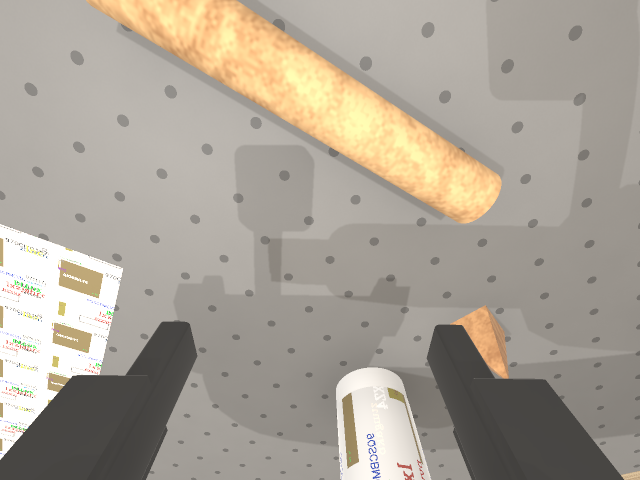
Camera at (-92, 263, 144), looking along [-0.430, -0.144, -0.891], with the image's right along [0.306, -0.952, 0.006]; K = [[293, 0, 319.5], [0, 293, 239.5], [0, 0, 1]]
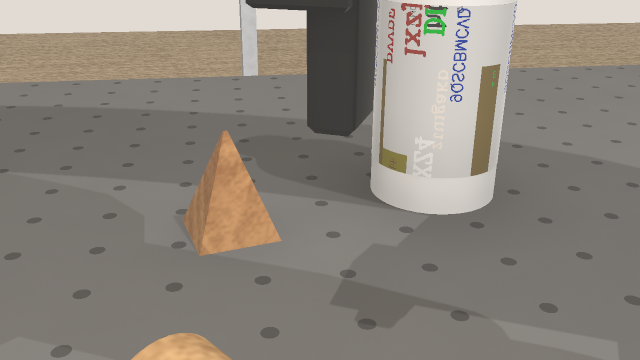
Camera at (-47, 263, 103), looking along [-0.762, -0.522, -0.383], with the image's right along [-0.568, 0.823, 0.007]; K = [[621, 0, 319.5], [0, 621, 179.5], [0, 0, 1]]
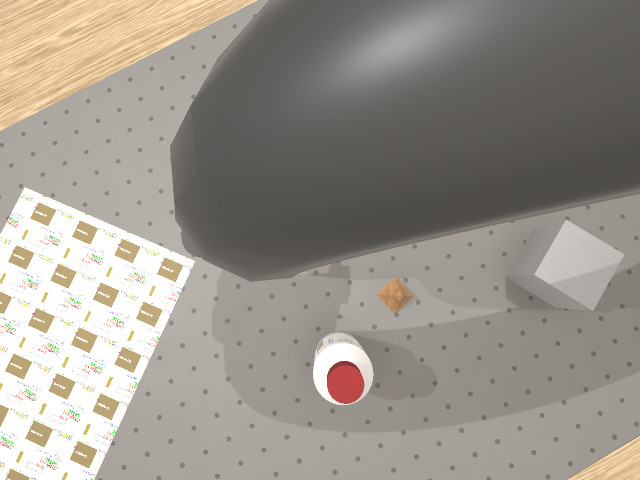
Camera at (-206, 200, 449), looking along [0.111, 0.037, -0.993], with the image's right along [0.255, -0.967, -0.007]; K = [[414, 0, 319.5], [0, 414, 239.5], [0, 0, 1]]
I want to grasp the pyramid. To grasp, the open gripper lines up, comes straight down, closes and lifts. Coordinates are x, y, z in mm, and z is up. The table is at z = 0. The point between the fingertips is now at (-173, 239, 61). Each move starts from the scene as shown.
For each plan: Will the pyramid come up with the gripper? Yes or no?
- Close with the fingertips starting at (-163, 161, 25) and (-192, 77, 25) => No
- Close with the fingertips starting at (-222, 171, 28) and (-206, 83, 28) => No
